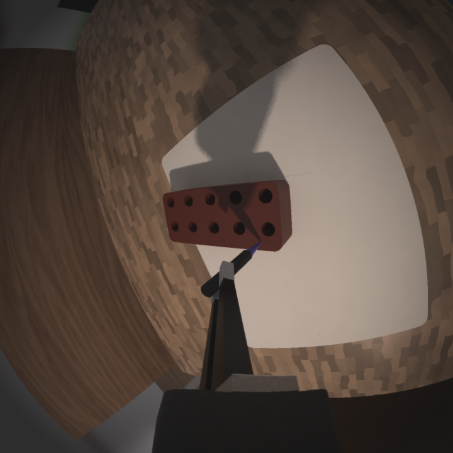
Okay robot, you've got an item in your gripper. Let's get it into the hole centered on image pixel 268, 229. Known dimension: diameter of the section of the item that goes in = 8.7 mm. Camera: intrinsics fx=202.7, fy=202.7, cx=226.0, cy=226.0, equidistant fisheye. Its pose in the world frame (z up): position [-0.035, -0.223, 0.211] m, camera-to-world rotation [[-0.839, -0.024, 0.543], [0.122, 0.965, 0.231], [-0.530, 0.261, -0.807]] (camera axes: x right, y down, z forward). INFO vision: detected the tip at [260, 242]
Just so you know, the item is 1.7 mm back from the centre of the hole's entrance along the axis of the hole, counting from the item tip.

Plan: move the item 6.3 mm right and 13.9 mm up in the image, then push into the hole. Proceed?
No. Swing the item's rear end 3.1° right and 6.4° up in the image, pivoting on its tip. Then make that move, and guide it straight in.

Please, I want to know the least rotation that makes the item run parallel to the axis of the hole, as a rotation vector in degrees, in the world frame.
[6, -4, 0]

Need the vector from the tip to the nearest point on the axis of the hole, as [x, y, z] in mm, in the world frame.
[-8.2, -12.9, 0.0]

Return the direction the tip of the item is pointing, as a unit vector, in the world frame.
[-0.07, -0.10, -0.99]

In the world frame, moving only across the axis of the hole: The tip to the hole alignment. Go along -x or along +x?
-x

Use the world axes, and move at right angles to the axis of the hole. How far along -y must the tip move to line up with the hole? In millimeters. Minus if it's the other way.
12.9
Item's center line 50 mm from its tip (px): [232, 268]
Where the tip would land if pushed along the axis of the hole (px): [261, 241]
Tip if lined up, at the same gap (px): [267, 229]
